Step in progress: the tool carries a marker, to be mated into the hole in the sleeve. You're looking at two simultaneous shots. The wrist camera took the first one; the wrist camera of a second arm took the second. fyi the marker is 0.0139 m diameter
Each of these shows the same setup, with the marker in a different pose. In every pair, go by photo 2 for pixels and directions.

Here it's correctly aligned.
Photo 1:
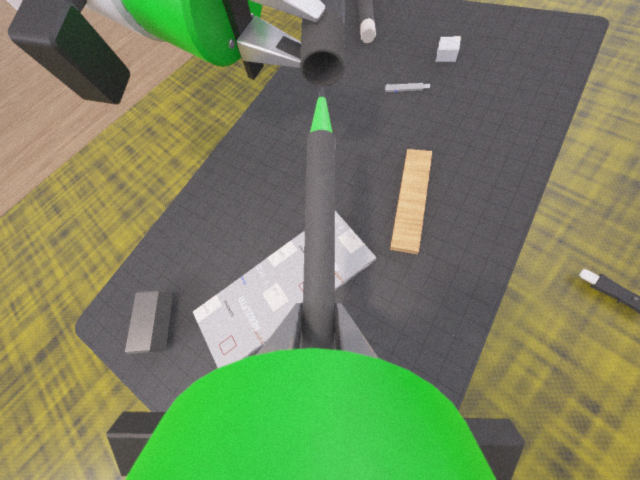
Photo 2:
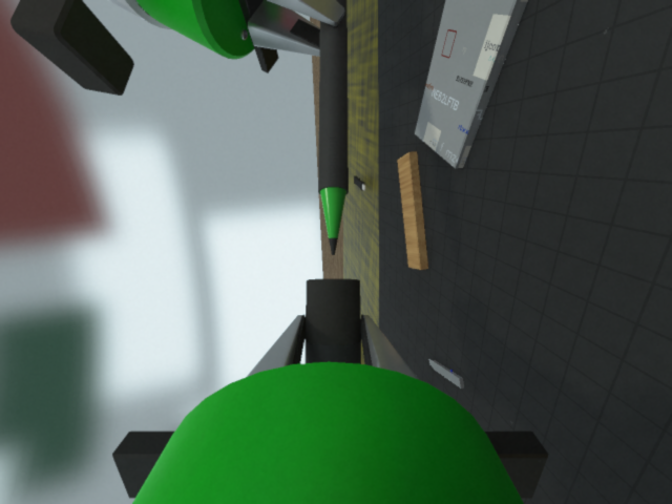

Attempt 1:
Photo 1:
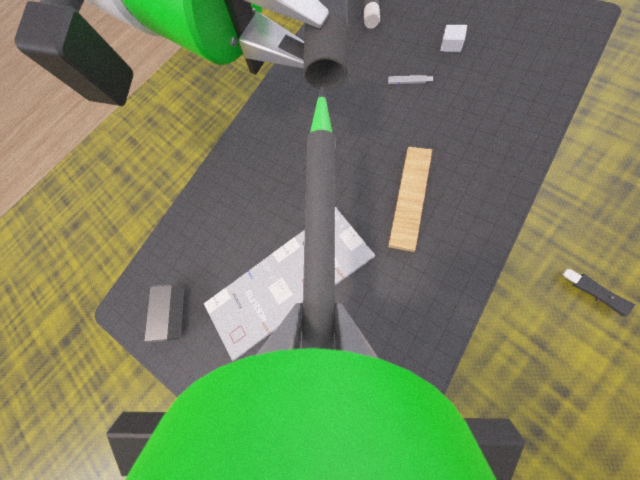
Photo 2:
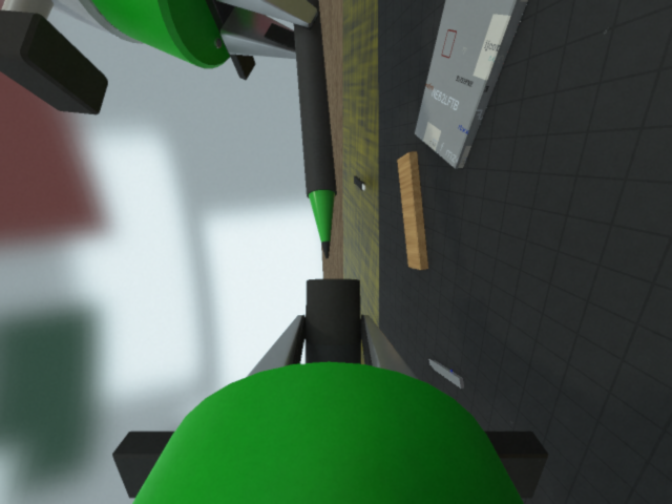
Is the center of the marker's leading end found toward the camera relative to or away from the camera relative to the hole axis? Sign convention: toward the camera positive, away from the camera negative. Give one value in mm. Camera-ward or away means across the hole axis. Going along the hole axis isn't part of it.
+1.5
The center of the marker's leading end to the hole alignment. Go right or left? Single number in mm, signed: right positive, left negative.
+2.7
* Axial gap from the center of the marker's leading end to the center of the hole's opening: 9.4 mm

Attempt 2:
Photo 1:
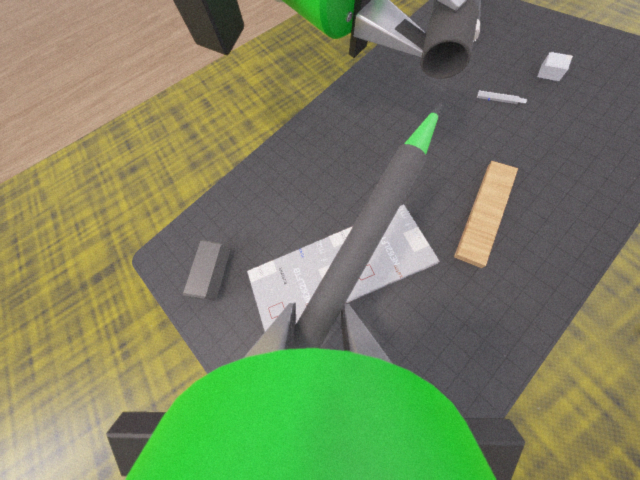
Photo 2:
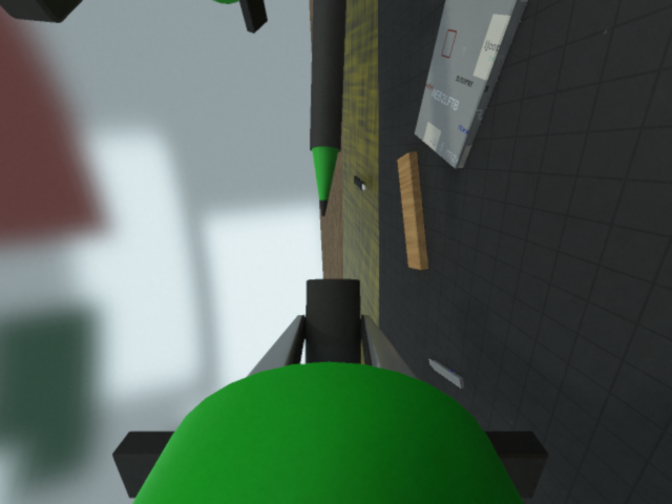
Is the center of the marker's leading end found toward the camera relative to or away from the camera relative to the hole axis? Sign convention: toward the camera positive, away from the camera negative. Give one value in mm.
-1.1
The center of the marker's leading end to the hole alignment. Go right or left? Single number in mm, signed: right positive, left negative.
+4.6
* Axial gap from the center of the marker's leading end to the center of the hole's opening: 29.1 mm

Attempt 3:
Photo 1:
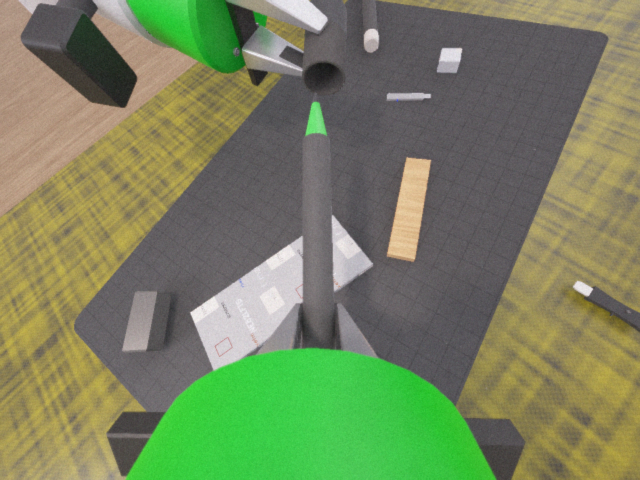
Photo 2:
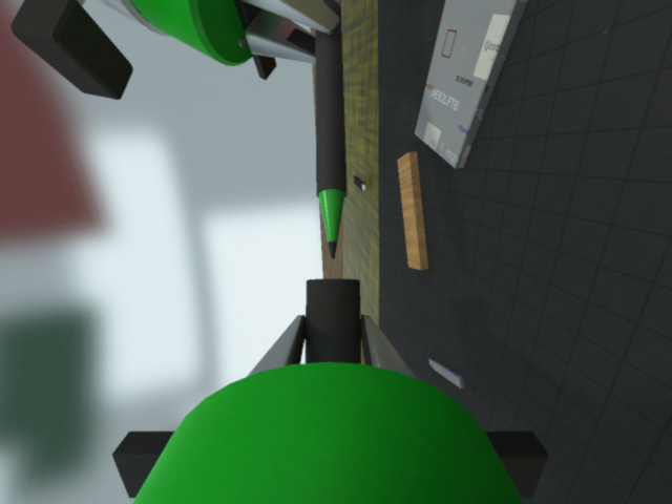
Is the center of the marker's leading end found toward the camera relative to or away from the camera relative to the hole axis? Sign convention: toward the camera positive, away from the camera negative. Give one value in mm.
+3.9
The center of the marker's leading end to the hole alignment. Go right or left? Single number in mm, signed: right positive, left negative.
+0.1
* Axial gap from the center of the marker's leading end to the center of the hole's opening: 9.0 mm
